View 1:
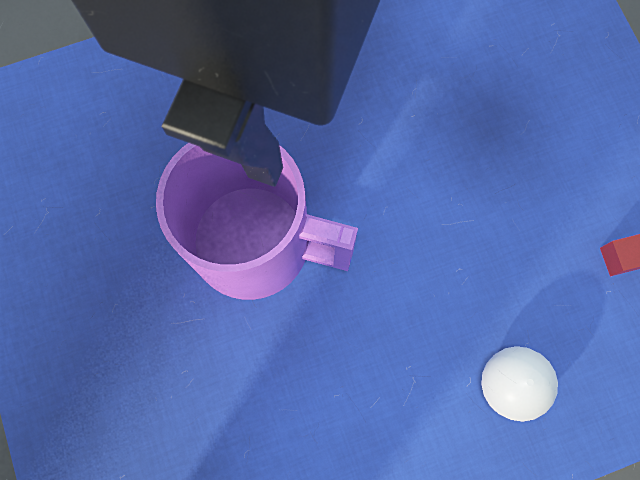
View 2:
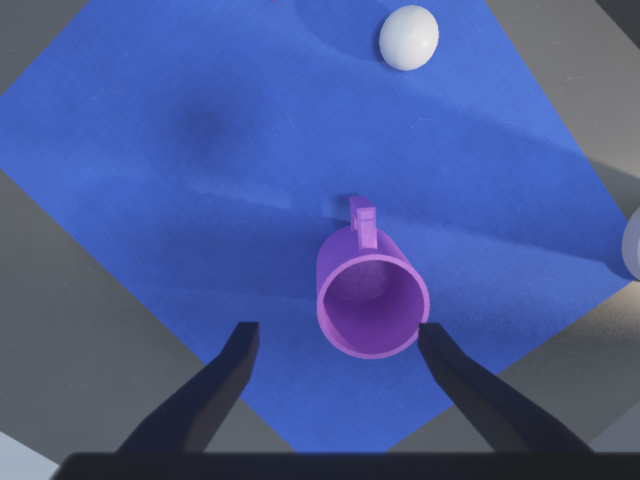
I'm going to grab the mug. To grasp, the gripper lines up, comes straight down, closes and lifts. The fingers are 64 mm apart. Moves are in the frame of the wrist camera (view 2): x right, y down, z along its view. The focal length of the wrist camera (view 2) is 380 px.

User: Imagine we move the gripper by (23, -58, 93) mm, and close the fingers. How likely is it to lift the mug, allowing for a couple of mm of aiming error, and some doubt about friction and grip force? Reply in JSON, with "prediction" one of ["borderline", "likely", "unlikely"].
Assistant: {"prediction": "borderline"}
